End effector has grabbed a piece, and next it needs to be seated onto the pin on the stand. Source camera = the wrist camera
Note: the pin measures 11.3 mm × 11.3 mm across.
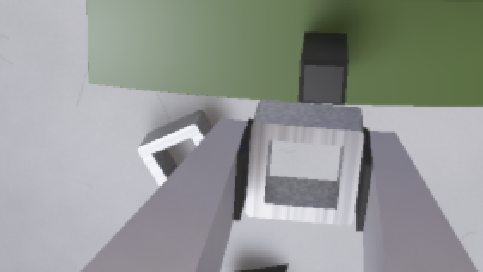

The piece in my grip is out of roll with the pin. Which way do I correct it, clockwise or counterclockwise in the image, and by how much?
Counterclockwise, by 2°.
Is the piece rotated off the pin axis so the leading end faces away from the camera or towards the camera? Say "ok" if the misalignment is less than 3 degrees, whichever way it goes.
ok
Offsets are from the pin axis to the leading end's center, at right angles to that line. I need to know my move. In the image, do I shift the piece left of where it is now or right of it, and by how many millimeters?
Right of it, 2.6 mm
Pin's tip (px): (323, 84)
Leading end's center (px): (306, 148)
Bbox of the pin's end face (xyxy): [303, 65, 343, 102]
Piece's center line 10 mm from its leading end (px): (303, 172)
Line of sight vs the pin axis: 20 degrees
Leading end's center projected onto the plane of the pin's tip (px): (312, 84)
